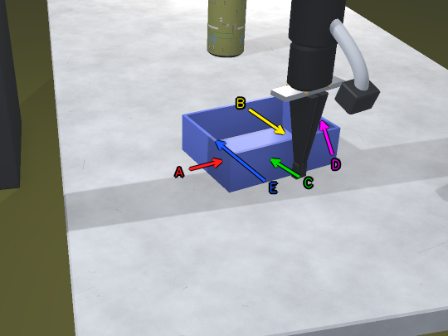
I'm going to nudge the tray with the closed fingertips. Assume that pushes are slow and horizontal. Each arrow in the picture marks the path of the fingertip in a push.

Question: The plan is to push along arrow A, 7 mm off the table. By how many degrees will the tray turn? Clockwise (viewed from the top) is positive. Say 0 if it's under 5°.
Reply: 0
